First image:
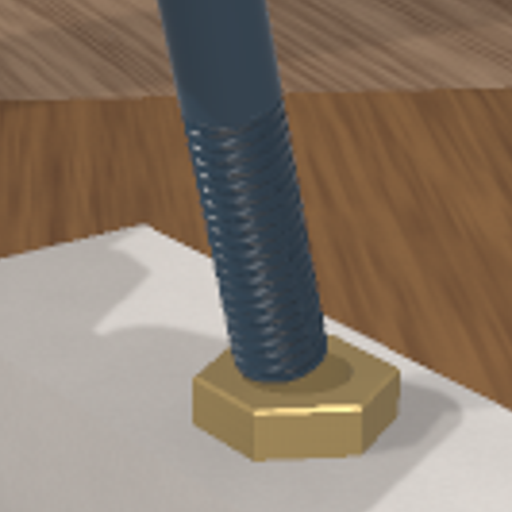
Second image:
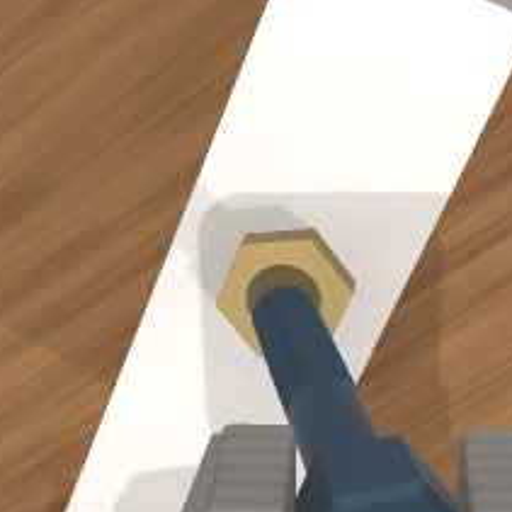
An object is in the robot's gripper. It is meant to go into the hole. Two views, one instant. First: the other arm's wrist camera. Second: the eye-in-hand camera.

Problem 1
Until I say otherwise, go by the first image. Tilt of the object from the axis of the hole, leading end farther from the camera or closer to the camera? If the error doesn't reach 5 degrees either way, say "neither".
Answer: farther
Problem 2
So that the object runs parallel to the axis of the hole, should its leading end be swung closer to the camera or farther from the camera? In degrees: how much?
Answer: closer, 15.2 degrees
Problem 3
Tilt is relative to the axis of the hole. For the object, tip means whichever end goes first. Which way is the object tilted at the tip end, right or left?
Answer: Right
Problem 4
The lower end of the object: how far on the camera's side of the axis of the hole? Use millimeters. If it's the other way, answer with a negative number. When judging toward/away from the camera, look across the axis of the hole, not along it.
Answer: -1
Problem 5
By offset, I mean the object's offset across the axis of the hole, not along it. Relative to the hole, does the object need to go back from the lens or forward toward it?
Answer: Forward toward the lens, 1 mm.
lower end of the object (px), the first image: (281,354)
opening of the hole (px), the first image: (296,371)
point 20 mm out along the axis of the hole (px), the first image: (298,184)
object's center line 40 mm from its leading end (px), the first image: (214,13)
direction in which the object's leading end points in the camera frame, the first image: [0.15, 0.77, 0.62]
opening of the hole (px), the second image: (283,300)
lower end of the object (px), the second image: (283,314)
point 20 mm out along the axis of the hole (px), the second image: (263,357)
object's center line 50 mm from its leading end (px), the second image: (361,493)
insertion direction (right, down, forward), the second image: [0.06, -0.37, 0.93]
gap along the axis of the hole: 2 mm
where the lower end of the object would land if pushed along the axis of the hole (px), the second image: (285,310)
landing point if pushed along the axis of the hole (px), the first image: (281,368)
